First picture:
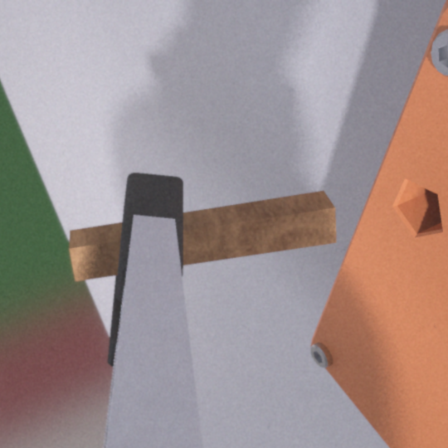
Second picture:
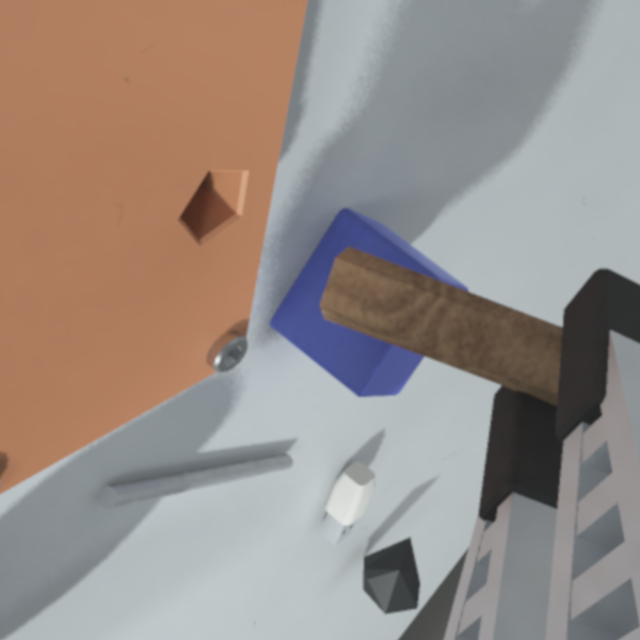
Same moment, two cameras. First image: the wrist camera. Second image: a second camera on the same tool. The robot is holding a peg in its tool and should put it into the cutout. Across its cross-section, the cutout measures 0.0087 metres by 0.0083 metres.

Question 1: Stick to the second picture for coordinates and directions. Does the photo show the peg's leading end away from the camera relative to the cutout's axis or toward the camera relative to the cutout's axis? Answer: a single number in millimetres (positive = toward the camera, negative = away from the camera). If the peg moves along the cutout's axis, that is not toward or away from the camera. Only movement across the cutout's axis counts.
-4.1

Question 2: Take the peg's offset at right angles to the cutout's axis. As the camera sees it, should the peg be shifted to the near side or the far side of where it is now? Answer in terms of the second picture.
the near side

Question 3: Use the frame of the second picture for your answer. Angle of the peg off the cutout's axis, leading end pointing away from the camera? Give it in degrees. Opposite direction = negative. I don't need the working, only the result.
-13

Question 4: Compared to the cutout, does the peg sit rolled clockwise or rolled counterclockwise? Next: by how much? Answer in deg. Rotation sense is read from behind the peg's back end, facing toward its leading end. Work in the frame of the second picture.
0 deg
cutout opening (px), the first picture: (417, 209)
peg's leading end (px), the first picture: (327, 219)
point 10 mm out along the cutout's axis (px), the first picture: (363, 235)
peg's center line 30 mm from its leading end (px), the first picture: (126, 250)
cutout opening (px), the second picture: (216, 205)
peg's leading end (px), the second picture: (334, 282)
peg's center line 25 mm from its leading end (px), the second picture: (551, 364)
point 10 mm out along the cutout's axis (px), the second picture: (285, 259)
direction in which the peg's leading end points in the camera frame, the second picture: [-0.94, -0.35, -0.05]
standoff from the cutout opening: 13.9 mm
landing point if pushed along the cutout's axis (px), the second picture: (240, 209)
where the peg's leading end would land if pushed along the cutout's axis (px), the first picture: (404, 185)
